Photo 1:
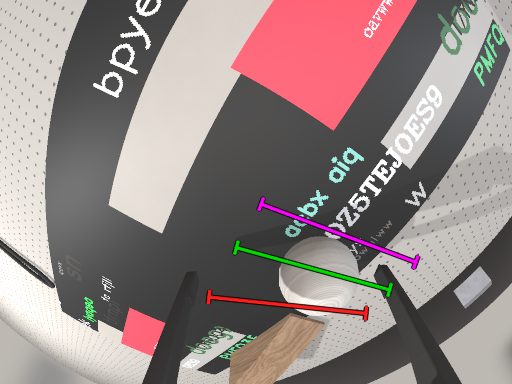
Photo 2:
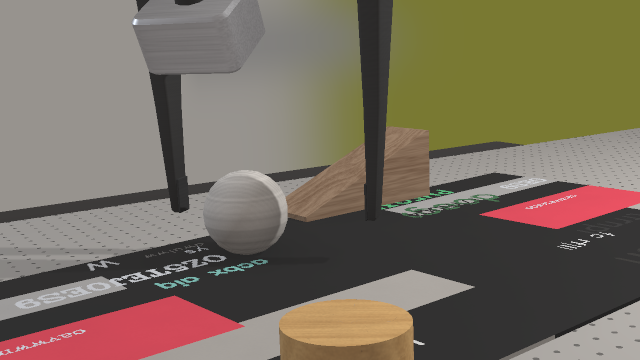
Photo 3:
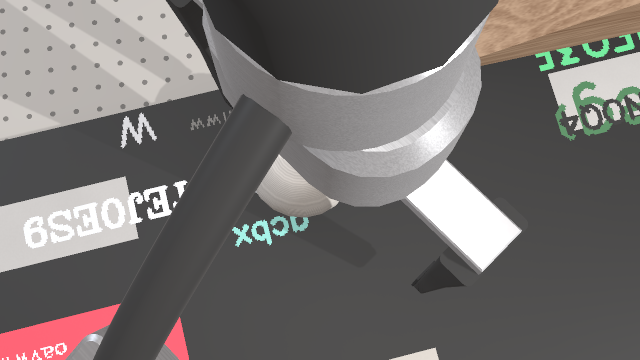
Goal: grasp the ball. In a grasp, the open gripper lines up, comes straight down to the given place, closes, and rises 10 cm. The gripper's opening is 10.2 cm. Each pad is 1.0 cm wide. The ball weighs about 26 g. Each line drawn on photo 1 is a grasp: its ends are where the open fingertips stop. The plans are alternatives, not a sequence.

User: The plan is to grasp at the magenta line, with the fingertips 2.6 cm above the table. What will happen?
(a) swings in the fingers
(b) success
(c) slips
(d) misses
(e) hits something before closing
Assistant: d

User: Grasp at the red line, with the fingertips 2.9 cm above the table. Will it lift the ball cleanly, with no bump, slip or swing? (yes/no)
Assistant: no
